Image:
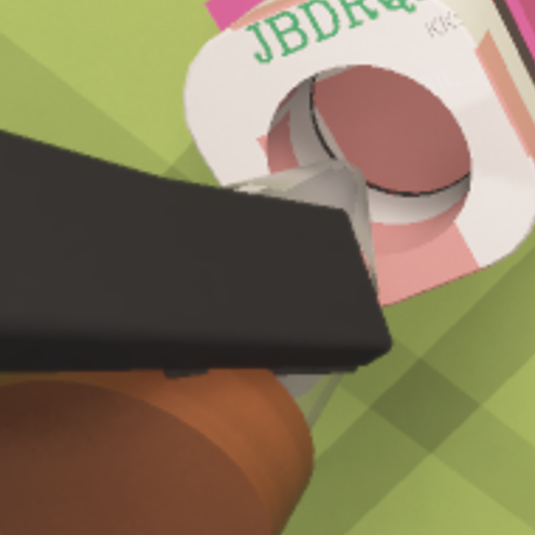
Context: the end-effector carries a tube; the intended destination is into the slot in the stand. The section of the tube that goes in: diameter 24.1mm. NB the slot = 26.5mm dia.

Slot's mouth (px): (370, 162)
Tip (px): (342, 179)
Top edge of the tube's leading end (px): (336, 158)
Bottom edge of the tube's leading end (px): (348, 199)
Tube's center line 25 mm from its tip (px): (262, 292)
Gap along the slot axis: 7.8 mm
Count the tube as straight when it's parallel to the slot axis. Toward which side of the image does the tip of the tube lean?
Right
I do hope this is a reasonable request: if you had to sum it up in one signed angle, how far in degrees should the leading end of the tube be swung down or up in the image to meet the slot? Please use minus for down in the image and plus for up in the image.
-11.5°
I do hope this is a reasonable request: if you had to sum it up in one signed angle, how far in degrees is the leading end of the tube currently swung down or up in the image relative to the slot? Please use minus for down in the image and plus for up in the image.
+11.5°
